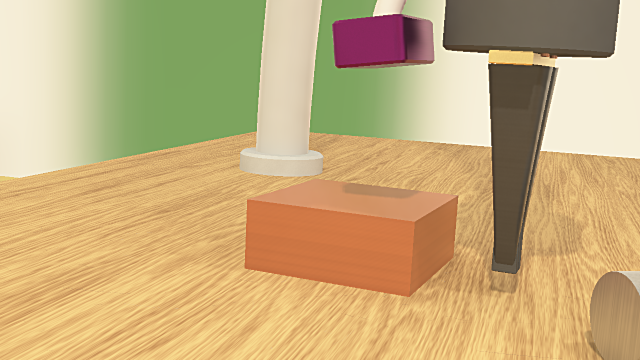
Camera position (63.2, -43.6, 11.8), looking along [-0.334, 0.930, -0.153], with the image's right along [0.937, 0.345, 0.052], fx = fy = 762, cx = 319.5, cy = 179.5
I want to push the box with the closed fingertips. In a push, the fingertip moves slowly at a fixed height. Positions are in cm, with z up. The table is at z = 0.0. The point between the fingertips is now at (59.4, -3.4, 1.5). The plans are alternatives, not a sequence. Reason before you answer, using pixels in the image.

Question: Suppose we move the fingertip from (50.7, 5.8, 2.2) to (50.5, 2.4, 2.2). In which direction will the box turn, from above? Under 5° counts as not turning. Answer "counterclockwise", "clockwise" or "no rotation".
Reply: Center of mass: (356, 230)
Path: (391, 209) to (375, 218)
The line of the push goes through the center of mass.
That leaves almost no lever to turn it.
Answer: no rotation

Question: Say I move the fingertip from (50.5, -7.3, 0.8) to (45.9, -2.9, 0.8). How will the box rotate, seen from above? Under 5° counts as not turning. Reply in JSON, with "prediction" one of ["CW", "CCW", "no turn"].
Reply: Center of mass: (356, 230)
Path: (322, 276) to (274, 247)
Looking along the push, its line passes 4.4 cm left of the center of mass.
Pushing on the left turns it clockwise.
Answer: {"prediction": "CW"}

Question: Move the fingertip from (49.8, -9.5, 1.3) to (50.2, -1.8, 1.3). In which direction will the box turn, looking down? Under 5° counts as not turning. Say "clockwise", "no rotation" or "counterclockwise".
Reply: Center of mass: (356, 230)
Path: (293, 273) to (349, 243)
Looking along the push, its line passes 0.1 cm left of the center of mass.
That leaves almost no lever to turn it.
Answer: no rotation
